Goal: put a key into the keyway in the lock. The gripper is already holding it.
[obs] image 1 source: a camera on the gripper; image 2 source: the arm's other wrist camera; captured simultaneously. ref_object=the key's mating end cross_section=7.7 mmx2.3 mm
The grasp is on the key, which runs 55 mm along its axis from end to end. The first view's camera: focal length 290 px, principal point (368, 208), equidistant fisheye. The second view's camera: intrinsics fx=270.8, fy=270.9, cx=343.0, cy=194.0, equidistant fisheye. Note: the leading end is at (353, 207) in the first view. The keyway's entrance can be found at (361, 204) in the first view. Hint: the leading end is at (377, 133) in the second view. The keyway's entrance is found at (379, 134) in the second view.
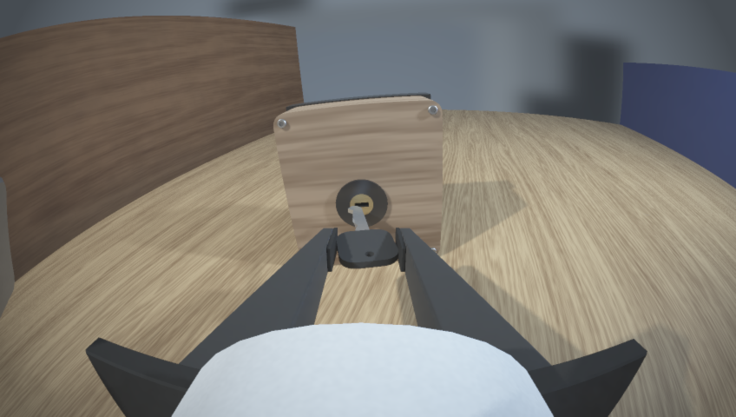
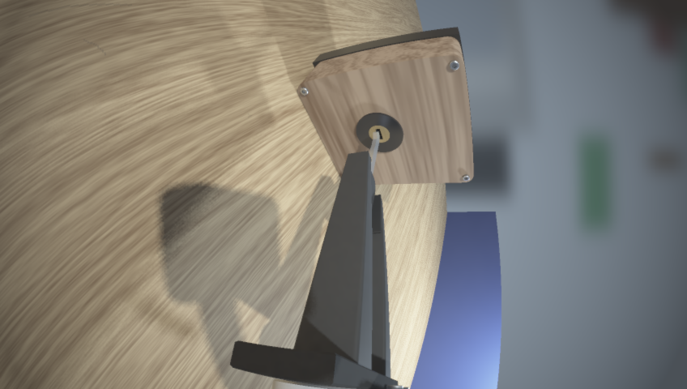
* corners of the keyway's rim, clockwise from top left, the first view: (354, 203), (368, 202), (368, 206), (354, 207)
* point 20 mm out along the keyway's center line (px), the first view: (360, 220)
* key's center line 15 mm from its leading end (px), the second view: (373, 151)
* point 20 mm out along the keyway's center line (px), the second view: (372, 154)
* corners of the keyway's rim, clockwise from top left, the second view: (375, 129), (379, 128), (383, 139), (378, 139)
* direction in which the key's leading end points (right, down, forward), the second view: [0.22, -0.86, 0.46]
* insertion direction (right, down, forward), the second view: [0.29, -0.76, 0.59]
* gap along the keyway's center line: 0.0045 m
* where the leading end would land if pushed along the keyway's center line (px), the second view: (378, 128)
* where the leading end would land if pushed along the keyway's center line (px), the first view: (354, 204)
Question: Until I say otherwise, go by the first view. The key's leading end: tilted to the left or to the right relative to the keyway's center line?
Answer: left
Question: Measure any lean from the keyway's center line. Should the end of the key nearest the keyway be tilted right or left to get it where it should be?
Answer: right
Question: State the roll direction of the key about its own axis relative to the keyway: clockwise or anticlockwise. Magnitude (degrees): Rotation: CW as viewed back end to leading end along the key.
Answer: 5° clockwise
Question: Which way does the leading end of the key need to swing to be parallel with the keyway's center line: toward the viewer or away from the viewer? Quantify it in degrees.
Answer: 1° toward
